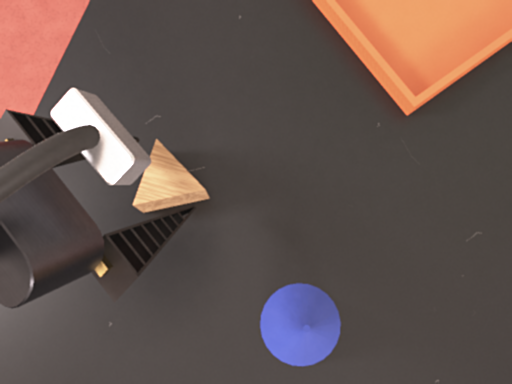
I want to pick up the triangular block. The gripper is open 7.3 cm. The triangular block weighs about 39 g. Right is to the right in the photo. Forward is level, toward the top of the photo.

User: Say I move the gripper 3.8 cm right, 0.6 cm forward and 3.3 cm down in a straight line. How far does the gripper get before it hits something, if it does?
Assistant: About 1.8 cm
